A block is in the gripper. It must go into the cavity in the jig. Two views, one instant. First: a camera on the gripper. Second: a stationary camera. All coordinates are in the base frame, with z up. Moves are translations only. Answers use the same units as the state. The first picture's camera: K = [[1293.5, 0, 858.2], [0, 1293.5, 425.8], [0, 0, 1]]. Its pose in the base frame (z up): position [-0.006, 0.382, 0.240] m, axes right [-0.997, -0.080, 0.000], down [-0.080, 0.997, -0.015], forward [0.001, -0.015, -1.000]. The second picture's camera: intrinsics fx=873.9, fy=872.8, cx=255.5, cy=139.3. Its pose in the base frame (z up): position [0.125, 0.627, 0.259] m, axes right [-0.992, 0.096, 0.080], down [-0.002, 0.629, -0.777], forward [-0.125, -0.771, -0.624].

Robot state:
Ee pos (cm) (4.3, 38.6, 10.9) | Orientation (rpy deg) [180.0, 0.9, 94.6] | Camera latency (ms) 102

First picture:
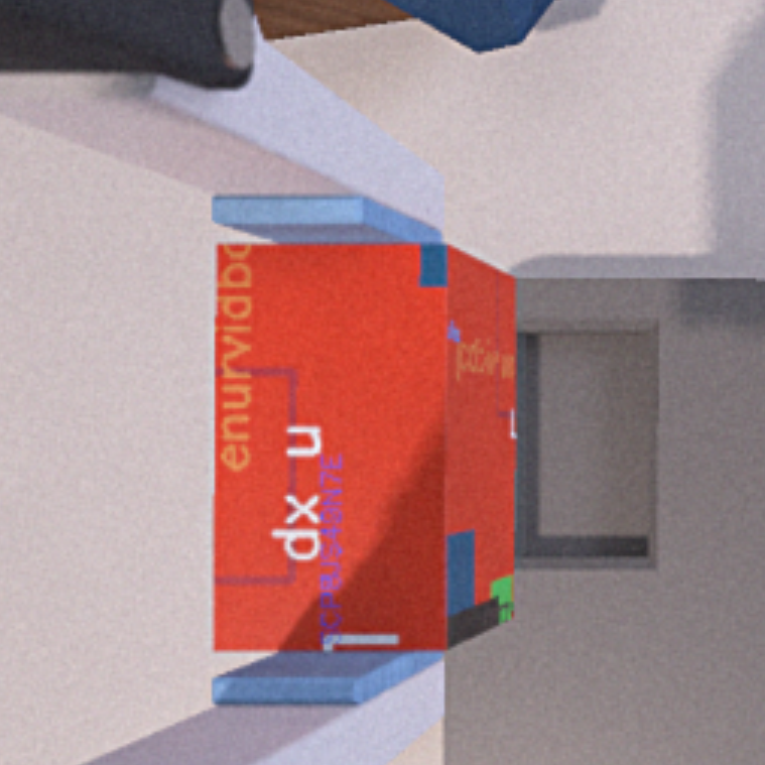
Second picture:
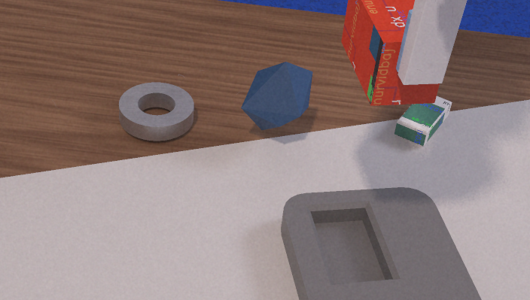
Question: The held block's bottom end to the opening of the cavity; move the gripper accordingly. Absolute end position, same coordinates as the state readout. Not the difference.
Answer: (4.3, 38.6, 2.7)

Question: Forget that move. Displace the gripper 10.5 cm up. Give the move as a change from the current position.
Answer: (0.0, 0.0, 10.5)
